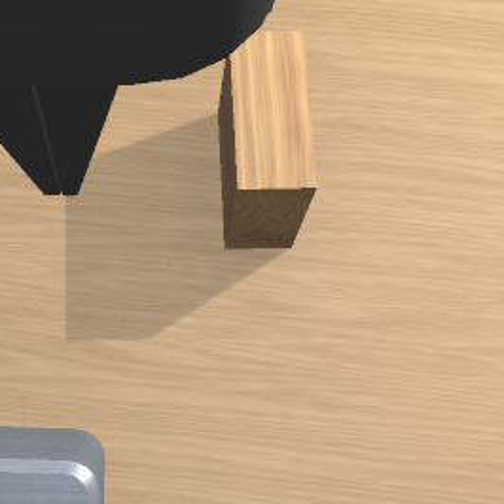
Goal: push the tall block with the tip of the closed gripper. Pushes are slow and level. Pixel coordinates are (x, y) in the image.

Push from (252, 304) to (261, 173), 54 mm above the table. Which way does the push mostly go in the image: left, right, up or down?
up

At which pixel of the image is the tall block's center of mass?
(262, 146)

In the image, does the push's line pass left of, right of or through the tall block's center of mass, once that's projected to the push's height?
Through it

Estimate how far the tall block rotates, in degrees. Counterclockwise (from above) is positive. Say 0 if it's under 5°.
0
